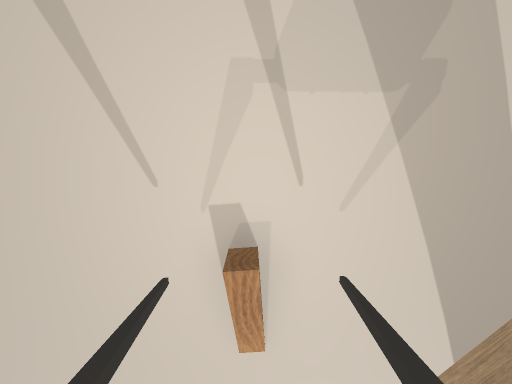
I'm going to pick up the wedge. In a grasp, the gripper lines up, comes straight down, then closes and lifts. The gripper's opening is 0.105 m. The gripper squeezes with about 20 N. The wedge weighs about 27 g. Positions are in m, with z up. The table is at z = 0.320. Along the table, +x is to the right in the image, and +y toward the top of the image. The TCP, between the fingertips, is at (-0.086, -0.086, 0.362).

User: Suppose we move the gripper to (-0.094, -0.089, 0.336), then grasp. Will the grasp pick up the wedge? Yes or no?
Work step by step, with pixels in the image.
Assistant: Open fingertips: (174, 259) and (313, 258)
Their height above the table: 0.016 m
Way in: clear.
The fingers overlap it by 0.015 m from their tips.
Width at the pads: 0.024 m
Once gripped, the pads press on it head-on.
Weight: about 27 g
Center of mass: (246, 296), 0.038 m horizontally from the middle of where it's gripped
The pads can hold that.
Answer: Yes

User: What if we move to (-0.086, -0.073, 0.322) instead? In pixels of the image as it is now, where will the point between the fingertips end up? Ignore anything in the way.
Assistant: (254, 231)

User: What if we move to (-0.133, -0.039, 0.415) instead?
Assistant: (90, 259)

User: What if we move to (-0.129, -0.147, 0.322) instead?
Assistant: (205, 309)
